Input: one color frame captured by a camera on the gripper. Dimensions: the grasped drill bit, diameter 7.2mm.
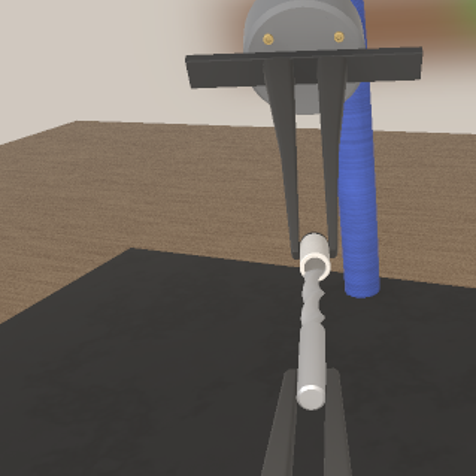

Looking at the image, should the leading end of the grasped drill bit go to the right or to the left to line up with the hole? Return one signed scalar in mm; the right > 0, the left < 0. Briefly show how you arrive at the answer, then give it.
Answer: Leading end at (313, 273), hole at (315, 267)
Gap along the axis ≈ 15.2 mm
Pushed straight in, it lands at (313, 257)
Its miss has a component of 1.5 px to the left
Scale that way ≈ 2.72 px/mm
Offset = 1.5 / 2.72 = 0.6 mm
=> 0.6
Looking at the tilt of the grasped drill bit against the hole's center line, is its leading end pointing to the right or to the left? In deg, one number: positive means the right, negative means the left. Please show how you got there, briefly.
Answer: Leading end at (313, 273)
50 mm back along its center line: (312, 341)
If it were straight, that would be at (316, 342)
The difference has a component of 4.1 px to the left
At about 3.56 px/mm, that's 4.1 / 3.56 = 1.2 mm
Its rear end leans asin(1.2 / 50) = 1° that way, so its leading end points to the right
=> 1
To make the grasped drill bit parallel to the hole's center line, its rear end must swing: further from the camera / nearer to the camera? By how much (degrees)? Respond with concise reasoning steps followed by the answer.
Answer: If it were straight, the grasped drill bit would be seen about 23° from end-on
It's seen about 22° from end-on
Its rear end leans 23 - 22 = 1° nearer to the camera, so its leading end points further from the camera
=> further, 1°
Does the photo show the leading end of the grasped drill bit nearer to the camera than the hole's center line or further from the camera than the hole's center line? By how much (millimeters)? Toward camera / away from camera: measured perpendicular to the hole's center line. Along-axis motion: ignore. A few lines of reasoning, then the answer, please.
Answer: Leading end at (313, 273), hole at (315, 267)
Gap along the axis ≈ 15.2 mm
Pushed straight in, it lands at (313, 257)
Its miss has a component of 10.2 px nearer to the camera
Scale that way ≈ 2.55 px/mm
Offset = 10.2 / 2.55 = 4.0 mm
=> nearer, 4.0 mm
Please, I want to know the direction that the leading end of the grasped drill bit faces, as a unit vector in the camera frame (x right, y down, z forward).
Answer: [-0.03, -0.49, 0.87]
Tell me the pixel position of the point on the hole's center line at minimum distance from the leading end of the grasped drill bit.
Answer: (315, 284)
